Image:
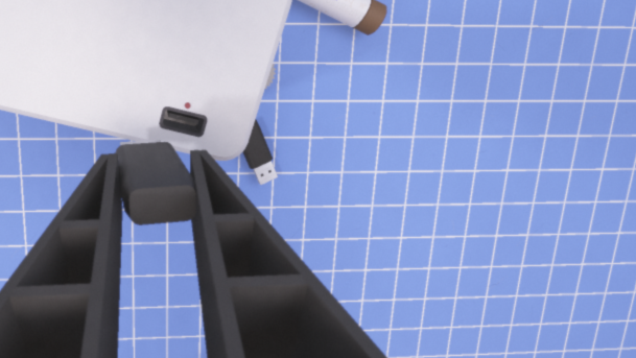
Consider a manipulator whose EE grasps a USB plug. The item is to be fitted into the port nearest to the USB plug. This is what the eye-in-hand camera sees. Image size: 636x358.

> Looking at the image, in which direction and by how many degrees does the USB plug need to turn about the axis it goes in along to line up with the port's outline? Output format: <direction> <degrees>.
clockwise 16
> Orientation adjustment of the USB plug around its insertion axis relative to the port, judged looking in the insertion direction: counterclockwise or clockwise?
clockwise
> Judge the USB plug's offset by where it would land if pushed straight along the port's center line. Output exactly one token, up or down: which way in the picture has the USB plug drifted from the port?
down
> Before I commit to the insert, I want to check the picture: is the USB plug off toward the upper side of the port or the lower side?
It's off toward the lower side in the picture.
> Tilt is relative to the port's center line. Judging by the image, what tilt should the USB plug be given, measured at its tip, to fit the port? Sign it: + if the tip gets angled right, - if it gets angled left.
6°
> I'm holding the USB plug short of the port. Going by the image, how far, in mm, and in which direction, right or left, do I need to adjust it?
13.5 mm, right
